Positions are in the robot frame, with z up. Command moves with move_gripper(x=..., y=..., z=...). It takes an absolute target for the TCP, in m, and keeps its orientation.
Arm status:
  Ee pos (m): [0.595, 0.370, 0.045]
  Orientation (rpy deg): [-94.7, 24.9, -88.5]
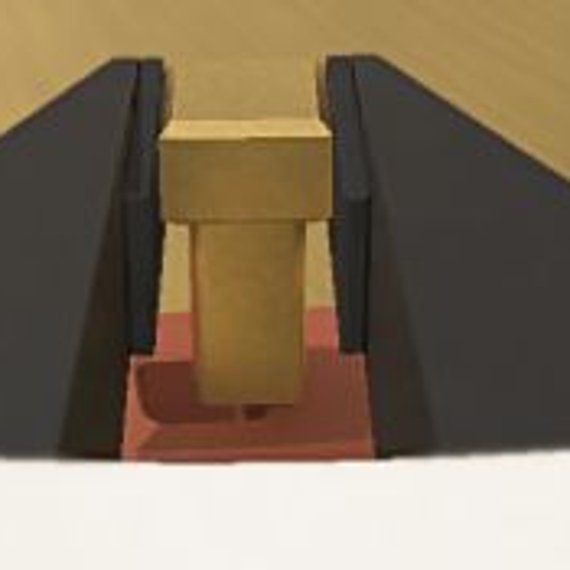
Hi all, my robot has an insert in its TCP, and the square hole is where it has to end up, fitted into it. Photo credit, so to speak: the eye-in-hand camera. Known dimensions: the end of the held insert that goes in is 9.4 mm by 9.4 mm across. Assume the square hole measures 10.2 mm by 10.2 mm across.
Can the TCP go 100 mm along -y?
move_gripper(x=0.595, y=0.270, z=0.045)
